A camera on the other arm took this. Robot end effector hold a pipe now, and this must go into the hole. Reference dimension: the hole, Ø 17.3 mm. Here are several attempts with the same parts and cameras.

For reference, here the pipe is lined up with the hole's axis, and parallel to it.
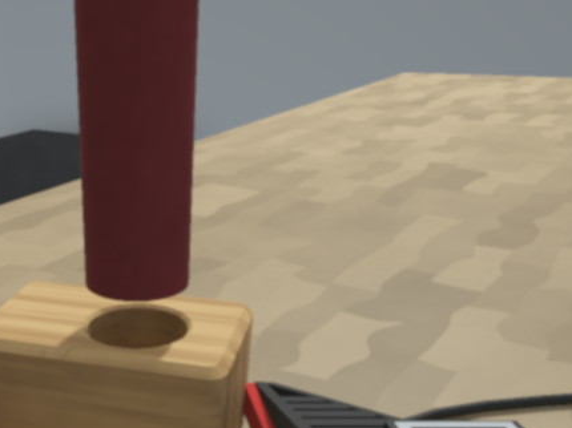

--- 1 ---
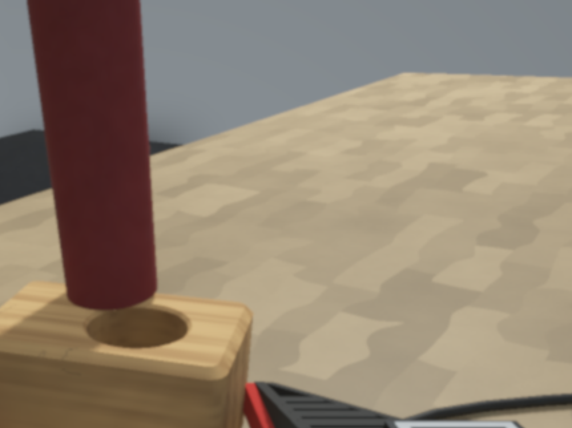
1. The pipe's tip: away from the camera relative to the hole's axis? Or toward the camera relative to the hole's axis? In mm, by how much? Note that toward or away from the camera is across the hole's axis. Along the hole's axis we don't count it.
Away, 13.7 mm

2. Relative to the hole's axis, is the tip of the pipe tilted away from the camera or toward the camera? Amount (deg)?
Away, 3°
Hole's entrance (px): x=137, y=324
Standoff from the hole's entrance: 0.9 mm
